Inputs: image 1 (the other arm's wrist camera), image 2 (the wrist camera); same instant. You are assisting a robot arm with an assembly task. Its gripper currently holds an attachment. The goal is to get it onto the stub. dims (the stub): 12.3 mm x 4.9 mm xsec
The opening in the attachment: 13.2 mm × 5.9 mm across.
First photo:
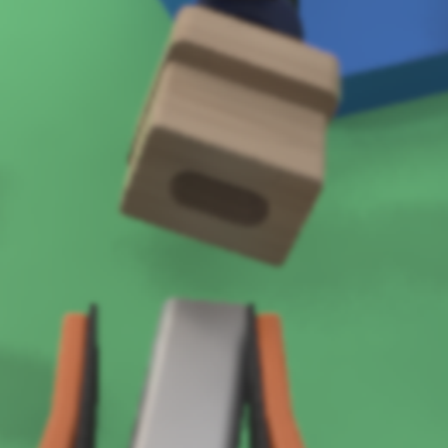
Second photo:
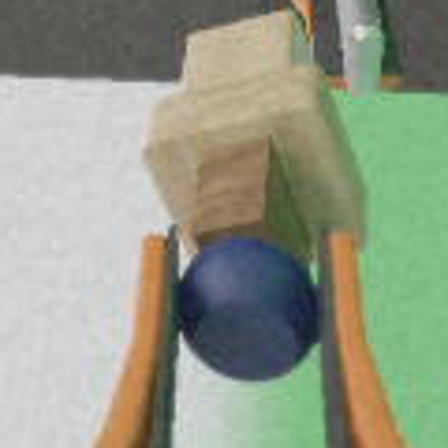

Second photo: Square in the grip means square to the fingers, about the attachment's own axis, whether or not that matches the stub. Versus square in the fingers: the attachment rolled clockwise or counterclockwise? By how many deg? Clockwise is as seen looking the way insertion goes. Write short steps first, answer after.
Across its leading end, its midline runs from [214, 99] to [319, 74]
Square in the fingers, that would run from [211, 85] to [321, 88]
So it's rolled about 18° counterclockwise
=> counterclockwise, 18°

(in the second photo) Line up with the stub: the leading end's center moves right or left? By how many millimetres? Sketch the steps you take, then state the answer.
Leading end at [266, 87], stub at [365, 66]
Gap along the axis ≈ 4.5 mm
Pushed straight on, it lands at [266, 69]
Its miss has a component of 98.9 px left
Scale that way ≈ 6.99 px/mm
Offset = 98.9 / 6.99 = 14.1 mm
=> right, 14.1 mm

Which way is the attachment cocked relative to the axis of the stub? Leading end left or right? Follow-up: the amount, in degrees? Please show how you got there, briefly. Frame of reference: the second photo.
Leading end at [266, 87]
30 mm back along its center line: [255, 229]
If it were straight, that would be at [270, 231]
The difference has a component of 14.9 px left
At about 8.26 px/mm, that's 14.9 / 8.26 = 1.8 mm
Its rear end leans asin(1.8 / 30) = 3° that way, so its leading end points right
=> right, 3°

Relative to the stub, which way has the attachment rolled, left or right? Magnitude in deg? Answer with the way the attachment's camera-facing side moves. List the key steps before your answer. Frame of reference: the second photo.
Across its leading end, its midline runs from [214, 99] to [319, 74]
Matched to the stub, that would run from [211, 85] to [321, 88]
So it's rolled about 18° left
=> left, 18°
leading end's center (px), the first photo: [218, 199]
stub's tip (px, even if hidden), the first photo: [209, 309]
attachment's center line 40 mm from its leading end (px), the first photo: [244, 43]
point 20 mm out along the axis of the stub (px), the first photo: [225, 221]
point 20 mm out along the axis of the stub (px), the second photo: [377, 153]
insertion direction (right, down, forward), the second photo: [-0.01, -0.57, 0.82]
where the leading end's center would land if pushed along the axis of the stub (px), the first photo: [214, 219]

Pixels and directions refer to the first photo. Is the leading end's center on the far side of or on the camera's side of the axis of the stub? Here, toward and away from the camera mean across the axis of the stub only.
camera's side
